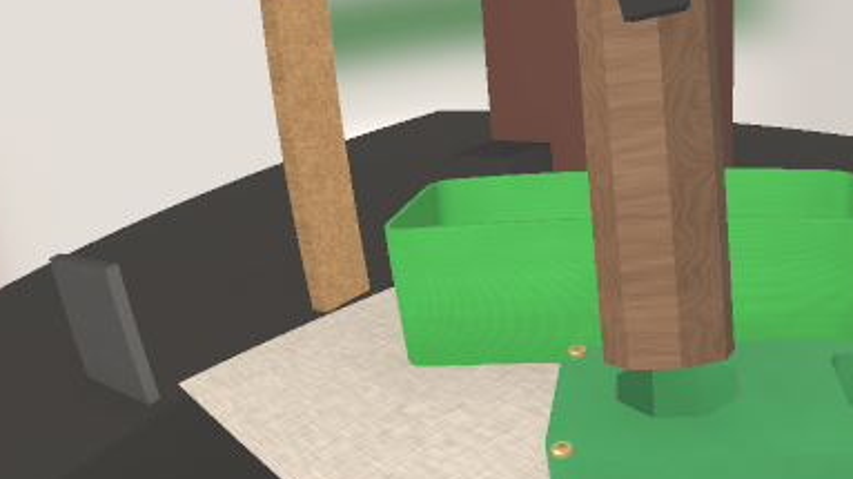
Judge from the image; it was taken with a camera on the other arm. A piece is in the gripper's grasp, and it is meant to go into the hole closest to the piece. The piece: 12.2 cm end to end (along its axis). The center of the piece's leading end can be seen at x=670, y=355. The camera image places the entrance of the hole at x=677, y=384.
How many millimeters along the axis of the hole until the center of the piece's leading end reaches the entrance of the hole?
13.9 mm

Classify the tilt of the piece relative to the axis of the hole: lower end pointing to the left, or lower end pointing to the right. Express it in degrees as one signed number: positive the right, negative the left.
3

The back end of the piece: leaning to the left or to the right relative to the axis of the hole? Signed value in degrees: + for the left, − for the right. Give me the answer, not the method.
3

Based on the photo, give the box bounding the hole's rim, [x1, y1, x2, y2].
[614, 356, 741, 417]

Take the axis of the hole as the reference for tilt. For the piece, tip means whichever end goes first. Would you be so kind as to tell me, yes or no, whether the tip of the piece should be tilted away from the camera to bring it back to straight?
Yes

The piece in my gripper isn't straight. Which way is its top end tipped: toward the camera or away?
Away from the camera.

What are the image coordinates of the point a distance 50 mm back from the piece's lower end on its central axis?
x=658, y=187

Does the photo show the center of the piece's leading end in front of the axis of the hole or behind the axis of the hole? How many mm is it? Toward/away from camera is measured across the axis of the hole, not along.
In front, 7.3 mm

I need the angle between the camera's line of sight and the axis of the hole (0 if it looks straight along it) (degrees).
61°

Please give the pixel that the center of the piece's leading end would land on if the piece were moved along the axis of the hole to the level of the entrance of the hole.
x=671, y=396

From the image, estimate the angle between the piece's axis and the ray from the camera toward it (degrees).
79°
